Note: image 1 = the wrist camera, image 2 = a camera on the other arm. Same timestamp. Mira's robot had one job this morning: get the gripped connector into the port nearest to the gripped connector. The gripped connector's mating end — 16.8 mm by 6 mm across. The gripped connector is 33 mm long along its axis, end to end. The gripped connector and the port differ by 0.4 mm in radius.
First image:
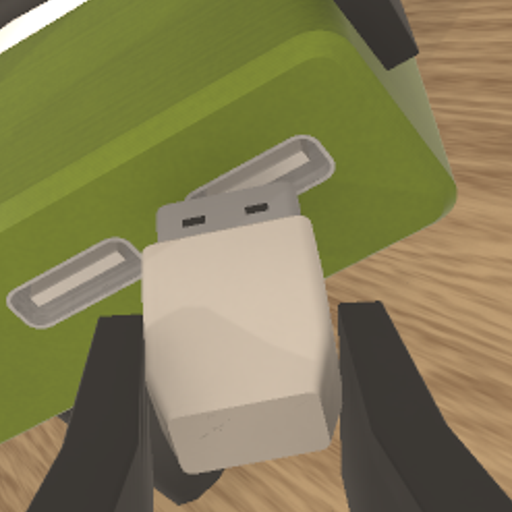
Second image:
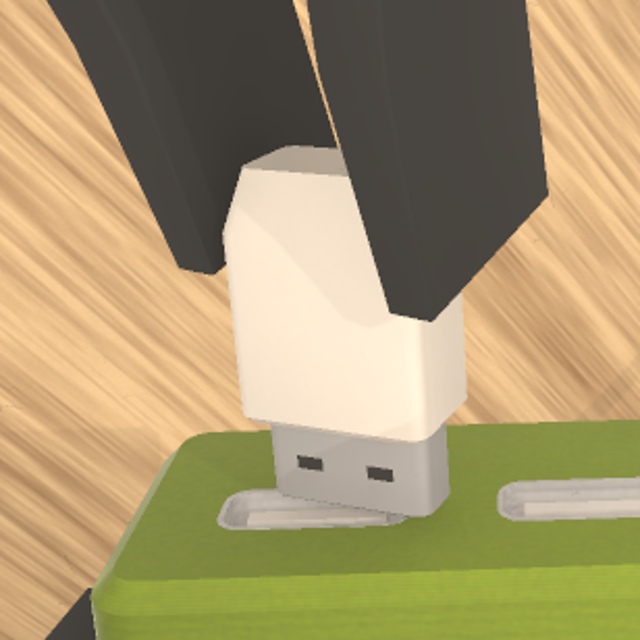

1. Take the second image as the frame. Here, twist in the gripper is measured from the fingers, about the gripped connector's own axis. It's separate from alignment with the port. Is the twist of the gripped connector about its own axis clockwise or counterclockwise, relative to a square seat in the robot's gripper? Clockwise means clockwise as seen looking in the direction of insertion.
Counterclockwise
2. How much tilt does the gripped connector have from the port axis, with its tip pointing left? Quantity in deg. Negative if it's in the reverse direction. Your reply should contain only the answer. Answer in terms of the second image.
-0.6
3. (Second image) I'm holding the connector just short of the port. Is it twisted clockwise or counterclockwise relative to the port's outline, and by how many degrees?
Clockwise, 21.4 degrees.
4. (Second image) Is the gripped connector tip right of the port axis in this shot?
Yes
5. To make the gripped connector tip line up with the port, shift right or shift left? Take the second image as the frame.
Left
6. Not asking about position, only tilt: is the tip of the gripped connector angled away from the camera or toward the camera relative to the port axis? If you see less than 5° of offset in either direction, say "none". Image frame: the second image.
none
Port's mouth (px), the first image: (258, 185)
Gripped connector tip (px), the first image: (228, 210)
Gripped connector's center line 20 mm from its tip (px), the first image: (240, 334)
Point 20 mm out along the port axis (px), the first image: (274, 308)
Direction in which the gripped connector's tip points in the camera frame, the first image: [-0.05, -0.53, 0.85]
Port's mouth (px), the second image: (317, 507)
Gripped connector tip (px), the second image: (363, 492)
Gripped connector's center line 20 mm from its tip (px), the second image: (347, 300)
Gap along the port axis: 1.4 mm
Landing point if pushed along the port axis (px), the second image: (364, 505)
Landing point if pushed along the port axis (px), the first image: (227, 203)
